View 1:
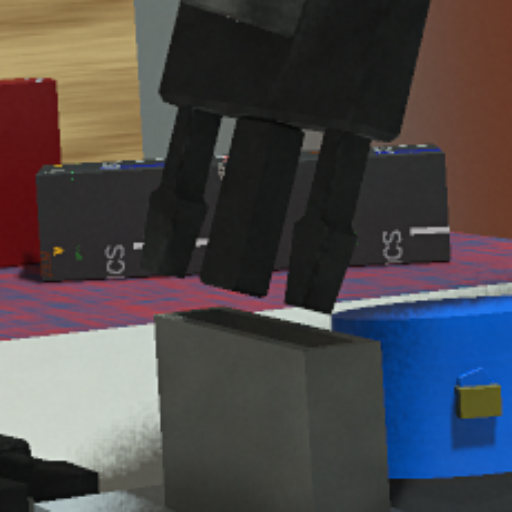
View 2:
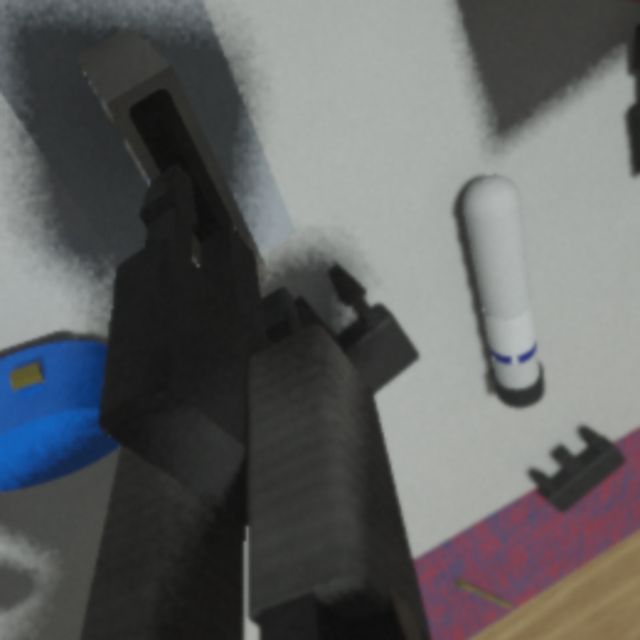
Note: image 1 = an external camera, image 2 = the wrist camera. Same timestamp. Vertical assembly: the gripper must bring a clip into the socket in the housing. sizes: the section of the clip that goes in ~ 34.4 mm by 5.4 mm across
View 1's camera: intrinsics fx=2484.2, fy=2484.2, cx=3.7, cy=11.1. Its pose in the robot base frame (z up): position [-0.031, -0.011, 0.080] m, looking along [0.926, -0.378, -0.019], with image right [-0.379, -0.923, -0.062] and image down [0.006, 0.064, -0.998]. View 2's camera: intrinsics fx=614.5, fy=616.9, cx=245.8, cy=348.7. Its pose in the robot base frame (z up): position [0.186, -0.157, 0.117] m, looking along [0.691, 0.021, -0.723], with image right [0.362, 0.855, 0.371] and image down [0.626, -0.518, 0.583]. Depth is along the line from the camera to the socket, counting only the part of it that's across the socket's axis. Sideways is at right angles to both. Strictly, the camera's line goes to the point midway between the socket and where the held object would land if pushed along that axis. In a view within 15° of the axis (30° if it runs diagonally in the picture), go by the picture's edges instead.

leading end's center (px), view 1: (231,291)
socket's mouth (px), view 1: (261,327)
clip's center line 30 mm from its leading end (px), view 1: (287,54)
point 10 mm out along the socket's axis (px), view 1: (256,244)
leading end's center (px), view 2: (227,246)
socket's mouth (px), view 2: (200,203)
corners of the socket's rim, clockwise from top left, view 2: (125,109), (165,85), (258,275), (227,294)
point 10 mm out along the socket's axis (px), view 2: (223,232)
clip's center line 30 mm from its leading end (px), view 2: (241,393)
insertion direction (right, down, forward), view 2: [-0.37, -0.58, 0.72]
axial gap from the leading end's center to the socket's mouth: 3.7 mm
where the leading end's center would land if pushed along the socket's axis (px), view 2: (219,235)
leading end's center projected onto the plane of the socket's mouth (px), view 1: (233,321)

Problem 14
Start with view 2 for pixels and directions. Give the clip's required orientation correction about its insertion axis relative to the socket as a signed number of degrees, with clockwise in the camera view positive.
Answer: 13°

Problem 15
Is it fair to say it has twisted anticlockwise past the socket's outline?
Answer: Yes

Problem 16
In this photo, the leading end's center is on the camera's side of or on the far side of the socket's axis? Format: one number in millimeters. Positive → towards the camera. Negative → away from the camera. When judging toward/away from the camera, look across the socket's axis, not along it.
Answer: -6.5

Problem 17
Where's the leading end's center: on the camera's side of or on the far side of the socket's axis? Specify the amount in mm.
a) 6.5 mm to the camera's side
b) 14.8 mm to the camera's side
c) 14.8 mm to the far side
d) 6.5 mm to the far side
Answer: d

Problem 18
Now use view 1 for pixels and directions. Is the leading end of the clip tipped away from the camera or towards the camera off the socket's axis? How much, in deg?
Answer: towards, 8°

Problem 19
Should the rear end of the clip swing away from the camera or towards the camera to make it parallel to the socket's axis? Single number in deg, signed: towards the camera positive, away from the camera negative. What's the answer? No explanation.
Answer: 8

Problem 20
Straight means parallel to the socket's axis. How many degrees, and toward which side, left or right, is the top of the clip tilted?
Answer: 17 degrees, right

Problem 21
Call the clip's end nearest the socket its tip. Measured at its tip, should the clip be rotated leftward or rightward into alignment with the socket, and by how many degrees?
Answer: Rightward, 17°
